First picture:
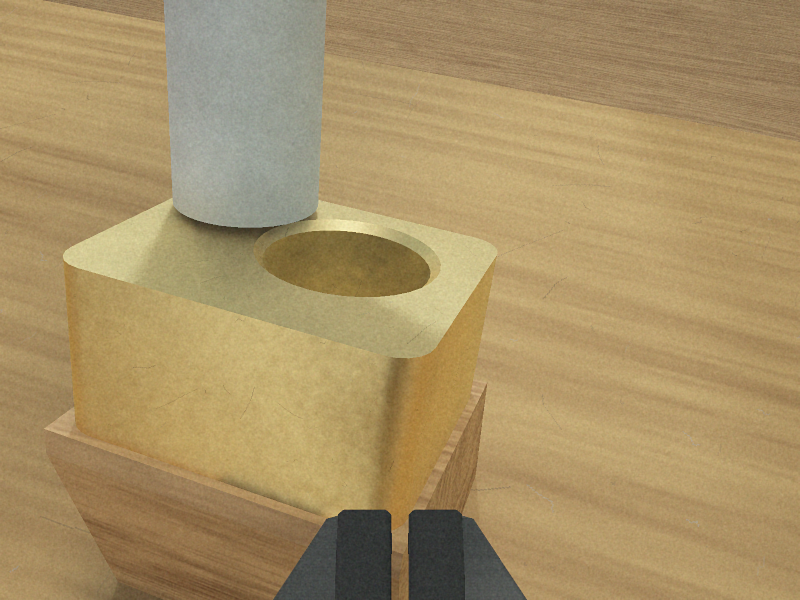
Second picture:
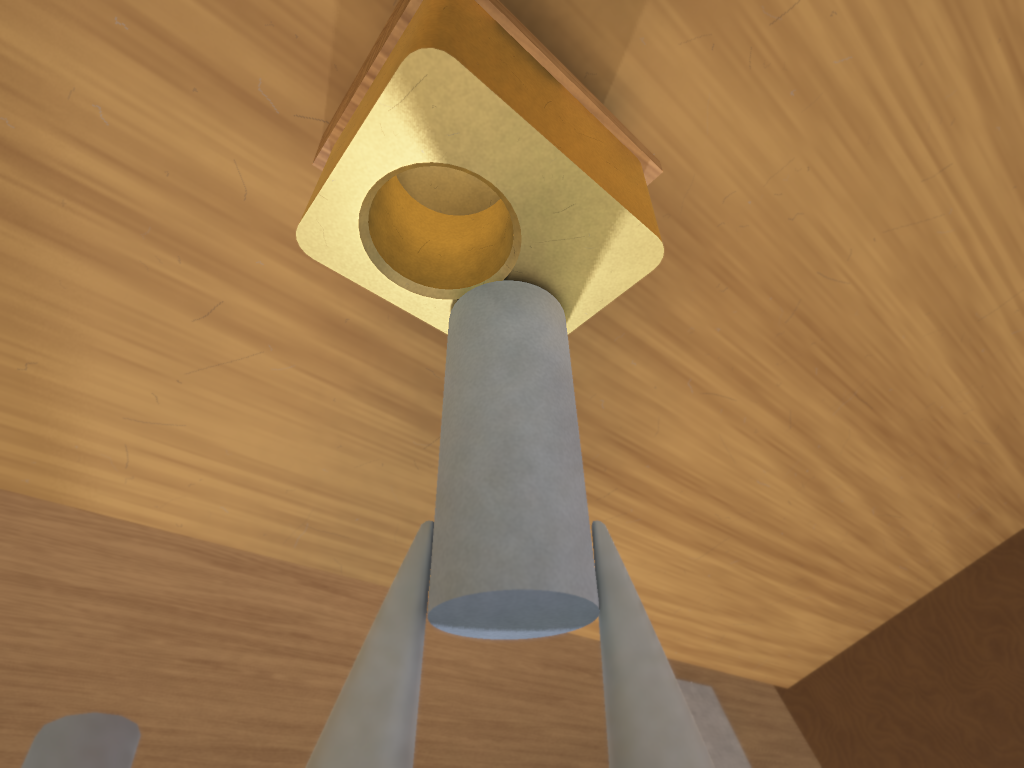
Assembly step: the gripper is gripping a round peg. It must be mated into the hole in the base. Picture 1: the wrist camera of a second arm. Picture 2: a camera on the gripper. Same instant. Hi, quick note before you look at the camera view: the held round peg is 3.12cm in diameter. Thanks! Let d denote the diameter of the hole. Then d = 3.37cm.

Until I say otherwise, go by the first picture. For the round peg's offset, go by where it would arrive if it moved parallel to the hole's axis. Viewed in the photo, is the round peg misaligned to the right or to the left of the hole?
Left

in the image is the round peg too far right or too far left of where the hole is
too far left

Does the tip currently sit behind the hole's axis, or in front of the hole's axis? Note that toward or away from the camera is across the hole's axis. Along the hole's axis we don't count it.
behind

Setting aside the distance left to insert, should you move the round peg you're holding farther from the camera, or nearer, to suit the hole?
Nearer

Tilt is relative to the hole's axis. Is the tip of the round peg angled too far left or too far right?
Too far right

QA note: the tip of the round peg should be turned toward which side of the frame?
Left
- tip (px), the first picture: (246, 201)
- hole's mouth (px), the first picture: (348, 254)
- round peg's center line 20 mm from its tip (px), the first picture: (246, 109)
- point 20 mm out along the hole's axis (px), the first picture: (357, 157)
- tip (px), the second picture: (507, 325)
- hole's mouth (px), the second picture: (441, 238)
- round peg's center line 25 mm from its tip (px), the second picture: (509, 400)
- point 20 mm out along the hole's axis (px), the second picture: (431, 296)
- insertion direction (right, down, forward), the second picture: [0.00, -0.77, 0.63]
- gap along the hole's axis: 1.7 mm
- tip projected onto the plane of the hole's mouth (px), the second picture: (507, 321)
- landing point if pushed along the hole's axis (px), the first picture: (246, 208)

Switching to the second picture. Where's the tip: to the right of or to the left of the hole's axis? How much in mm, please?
18.1 mm right
